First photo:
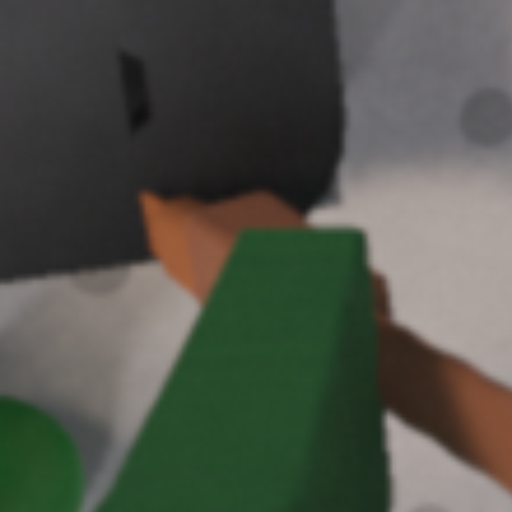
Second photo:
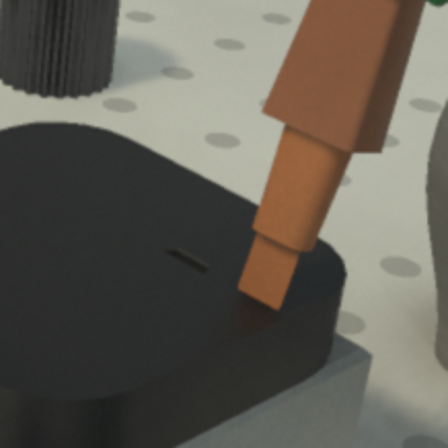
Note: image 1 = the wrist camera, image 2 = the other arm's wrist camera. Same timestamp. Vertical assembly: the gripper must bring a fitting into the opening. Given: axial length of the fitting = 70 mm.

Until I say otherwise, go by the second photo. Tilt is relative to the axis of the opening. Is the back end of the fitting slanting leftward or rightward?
It slants rightward.

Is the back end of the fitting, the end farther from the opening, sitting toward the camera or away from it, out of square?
Away from it

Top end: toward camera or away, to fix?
toward

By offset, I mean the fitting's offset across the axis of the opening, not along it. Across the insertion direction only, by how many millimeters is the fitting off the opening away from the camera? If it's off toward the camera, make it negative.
-7.0 mm

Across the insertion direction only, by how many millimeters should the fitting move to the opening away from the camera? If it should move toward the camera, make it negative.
+7.0 mm

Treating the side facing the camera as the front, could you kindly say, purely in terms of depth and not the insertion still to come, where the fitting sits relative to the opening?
In front of it

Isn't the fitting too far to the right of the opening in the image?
Yes

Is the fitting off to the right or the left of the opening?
It's off to the right.

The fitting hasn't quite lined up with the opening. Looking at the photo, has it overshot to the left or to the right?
It has overshot to the right.
